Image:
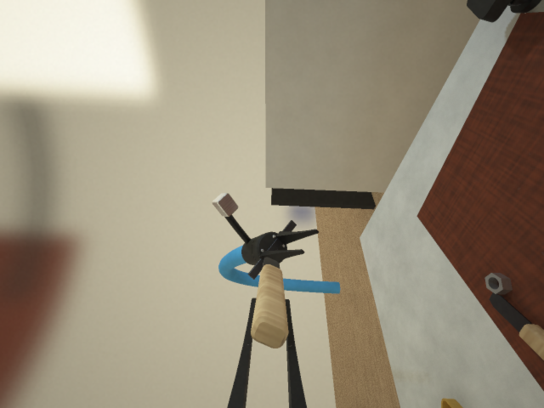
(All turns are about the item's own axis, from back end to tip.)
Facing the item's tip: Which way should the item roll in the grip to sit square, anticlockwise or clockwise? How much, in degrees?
23° clockwise
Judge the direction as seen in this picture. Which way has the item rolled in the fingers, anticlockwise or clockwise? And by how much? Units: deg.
23° clockwise
